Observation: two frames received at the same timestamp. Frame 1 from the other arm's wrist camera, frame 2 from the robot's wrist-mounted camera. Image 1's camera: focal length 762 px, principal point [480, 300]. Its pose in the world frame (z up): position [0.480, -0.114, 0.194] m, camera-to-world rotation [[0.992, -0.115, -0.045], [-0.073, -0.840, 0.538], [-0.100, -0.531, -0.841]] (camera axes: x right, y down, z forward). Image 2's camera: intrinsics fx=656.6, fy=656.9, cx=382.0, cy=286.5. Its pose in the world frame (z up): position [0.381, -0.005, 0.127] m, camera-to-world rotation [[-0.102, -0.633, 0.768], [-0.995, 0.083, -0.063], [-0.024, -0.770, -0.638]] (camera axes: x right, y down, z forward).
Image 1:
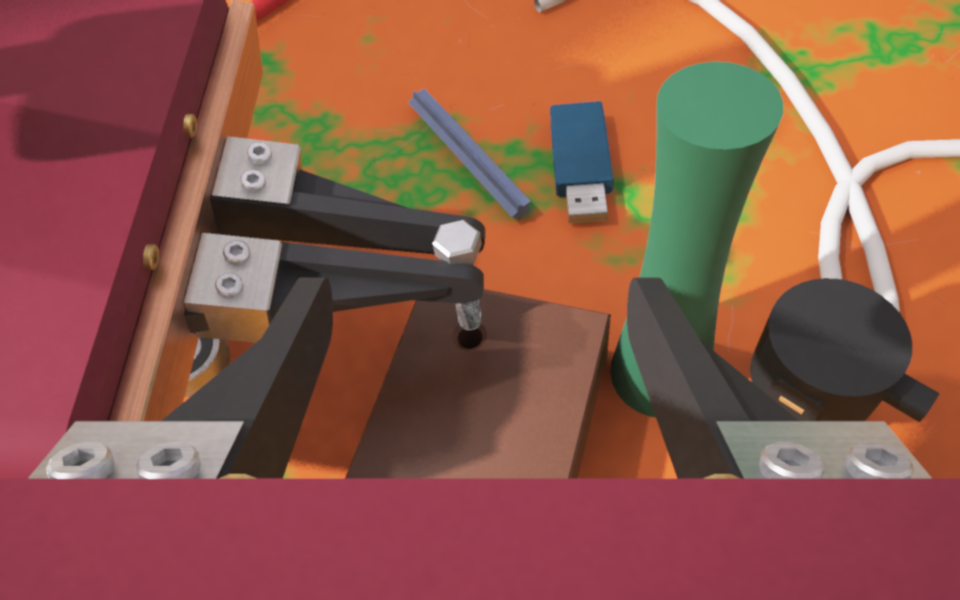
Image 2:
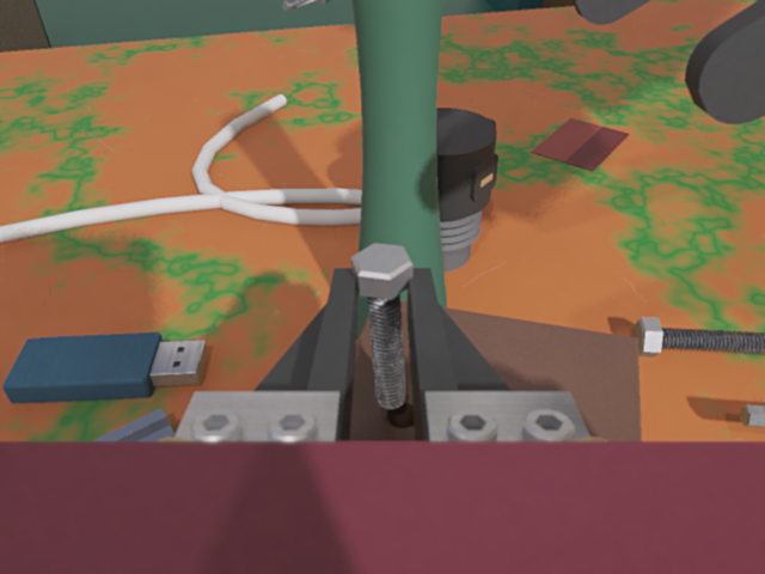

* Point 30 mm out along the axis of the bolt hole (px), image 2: [402, 299]
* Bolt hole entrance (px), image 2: [402, 411]
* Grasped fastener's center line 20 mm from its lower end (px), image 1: [462, 275]
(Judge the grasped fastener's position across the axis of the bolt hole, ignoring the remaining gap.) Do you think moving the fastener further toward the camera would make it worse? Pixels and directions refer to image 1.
No
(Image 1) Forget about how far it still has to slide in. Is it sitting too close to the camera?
No
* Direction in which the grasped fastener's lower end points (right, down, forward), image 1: [0.08, 0.56, 0.83]
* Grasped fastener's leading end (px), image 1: [470, 321]
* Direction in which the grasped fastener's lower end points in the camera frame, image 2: [0.05, 0.78, 0.62]
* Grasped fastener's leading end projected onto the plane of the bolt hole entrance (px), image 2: [391, 409]
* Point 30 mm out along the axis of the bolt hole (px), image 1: [454, 270]
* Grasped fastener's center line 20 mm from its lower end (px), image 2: [385, 324]
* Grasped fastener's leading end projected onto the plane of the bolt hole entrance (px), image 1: [471, 327]
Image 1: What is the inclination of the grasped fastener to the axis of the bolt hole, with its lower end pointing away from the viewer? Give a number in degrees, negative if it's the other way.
-1
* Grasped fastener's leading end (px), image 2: [391, 398]
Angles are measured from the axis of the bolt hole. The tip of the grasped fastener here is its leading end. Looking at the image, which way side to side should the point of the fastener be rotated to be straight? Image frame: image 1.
Right
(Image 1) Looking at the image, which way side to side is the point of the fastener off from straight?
Left
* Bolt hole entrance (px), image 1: [469, 335]
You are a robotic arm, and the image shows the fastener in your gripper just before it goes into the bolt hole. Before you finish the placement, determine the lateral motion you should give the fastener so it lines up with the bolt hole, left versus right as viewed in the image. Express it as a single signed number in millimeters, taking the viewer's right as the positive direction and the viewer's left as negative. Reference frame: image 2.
+2.3 mm
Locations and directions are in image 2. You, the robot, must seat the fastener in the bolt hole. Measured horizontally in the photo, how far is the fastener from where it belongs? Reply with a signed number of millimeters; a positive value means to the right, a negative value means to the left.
-2.3 mm
